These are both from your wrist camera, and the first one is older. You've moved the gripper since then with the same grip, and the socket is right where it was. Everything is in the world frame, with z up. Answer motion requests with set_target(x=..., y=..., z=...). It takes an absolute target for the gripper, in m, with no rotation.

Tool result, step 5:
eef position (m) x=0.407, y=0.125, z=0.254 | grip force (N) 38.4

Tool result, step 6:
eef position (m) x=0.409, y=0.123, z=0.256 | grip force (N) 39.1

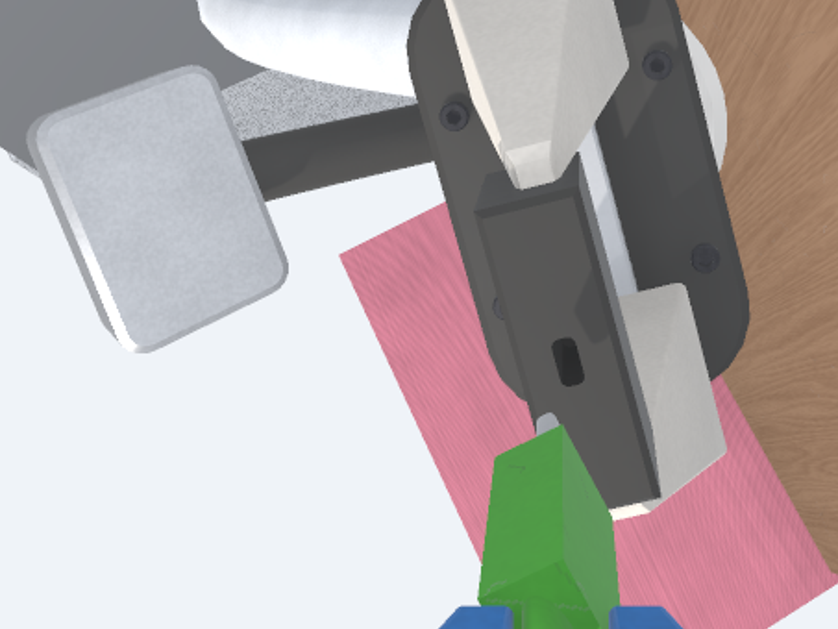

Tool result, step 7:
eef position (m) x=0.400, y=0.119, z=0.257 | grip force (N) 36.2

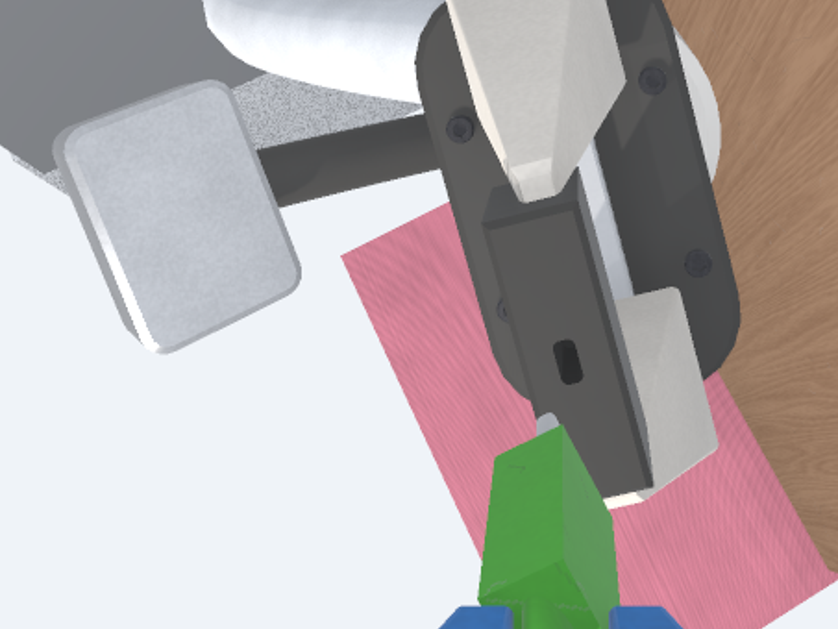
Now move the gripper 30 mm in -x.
set_target(x=0.370, y=0.119, z=0.257)
